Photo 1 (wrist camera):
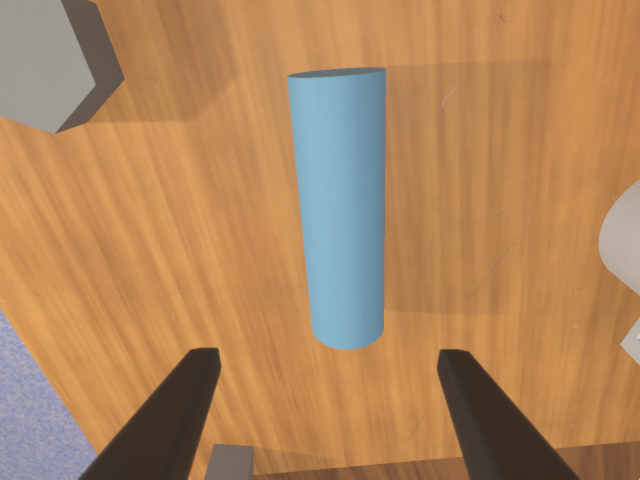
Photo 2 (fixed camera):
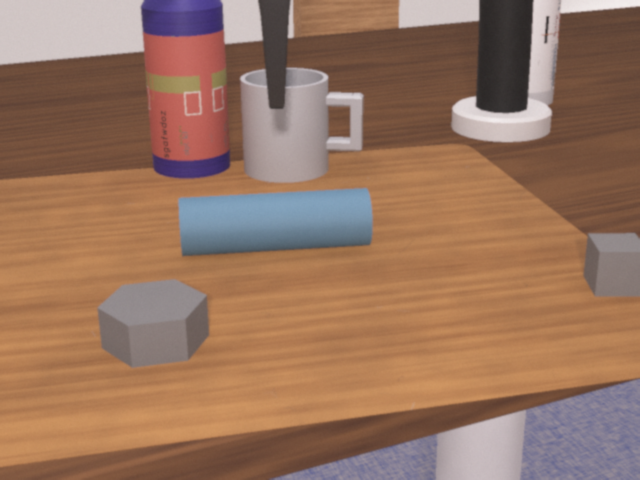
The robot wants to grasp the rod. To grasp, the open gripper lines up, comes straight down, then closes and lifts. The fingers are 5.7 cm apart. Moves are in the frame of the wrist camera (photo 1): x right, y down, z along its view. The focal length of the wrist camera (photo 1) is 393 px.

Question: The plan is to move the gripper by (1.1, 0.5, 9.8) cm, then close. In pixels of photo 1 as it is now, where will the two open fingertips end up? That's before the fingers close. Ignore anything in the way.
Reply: (290, 310) and (402, 311)

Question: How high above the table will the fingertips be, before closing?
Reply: 1.9 cm

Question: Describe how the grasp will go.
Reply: It's held firmly, and lifts cleanly.

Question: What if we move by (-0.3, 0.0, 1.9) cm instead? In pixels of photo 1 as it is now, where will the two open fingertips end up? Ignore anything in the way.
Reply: (226, 339) and (409, 340)

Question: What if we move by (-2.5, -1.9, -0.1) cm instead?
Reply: (125, 287) and (344, 287)

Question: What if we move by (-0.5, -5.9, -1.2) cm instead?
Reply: (186, 119) and (432, 117)

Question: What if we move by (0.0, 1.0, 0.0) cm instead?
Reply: (221, 394) and (439, 396)

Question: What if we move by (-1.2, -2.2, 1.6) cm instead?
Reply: (192, 268) and (380, 268)

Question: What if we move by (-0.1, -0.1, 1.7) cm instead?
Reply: (231, 338) and (418, 339)

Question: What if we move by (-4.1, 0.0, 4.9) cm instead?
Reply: (145, 319) and (292, 320)
